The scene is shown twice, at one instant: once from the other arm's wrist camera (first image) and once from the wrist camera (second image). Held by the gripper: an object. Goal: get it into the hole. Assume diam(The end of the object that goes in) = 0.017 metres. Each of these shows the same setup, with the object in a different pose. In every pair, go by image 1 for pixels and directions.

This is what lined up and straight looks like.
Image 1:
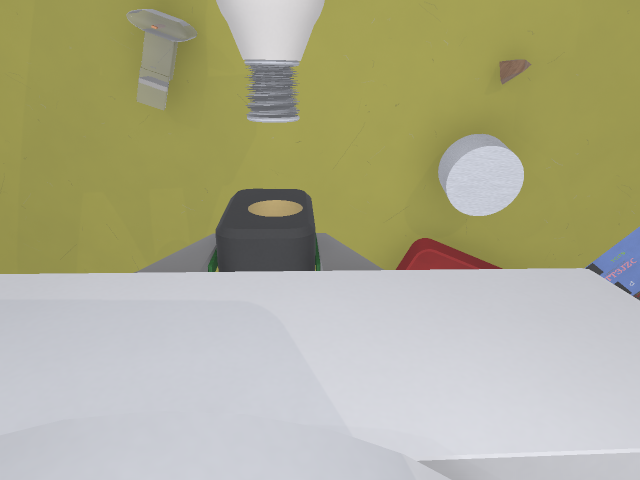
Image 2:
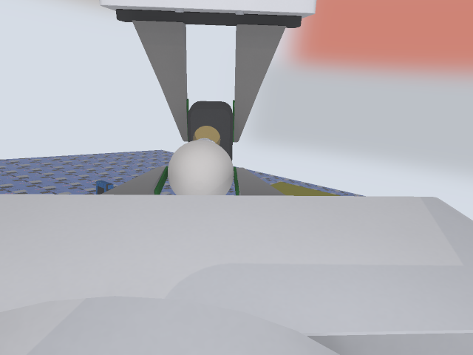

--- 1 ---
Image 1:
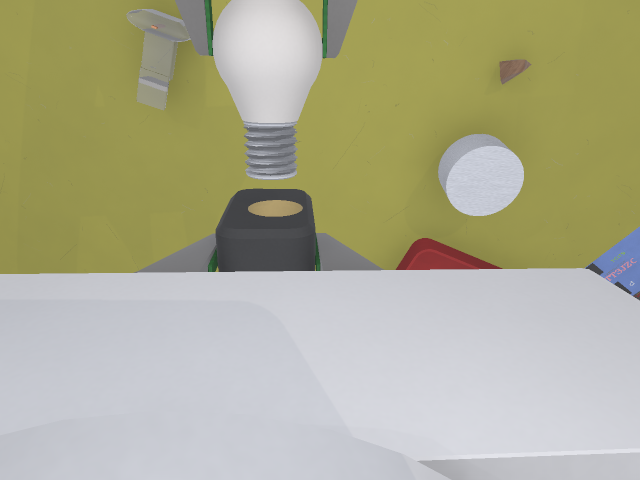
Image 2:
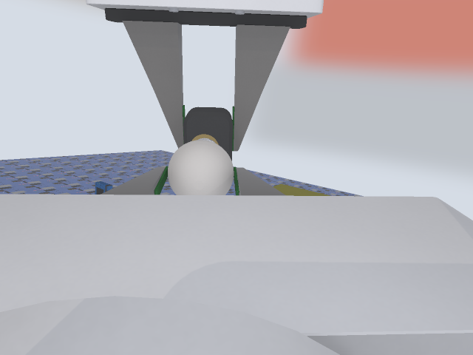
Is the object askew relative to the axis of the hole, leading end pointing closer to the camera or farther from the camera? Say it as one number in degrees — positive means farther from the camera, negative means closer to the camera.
0
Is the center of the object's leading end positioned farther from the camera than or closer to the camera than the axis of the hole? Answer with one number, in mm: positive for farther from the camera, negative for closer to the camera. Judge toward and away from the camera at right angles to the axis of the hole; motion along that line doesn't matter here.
-2
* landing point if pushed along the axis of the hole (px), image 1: [272, 209]
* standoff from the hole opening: 12 mm
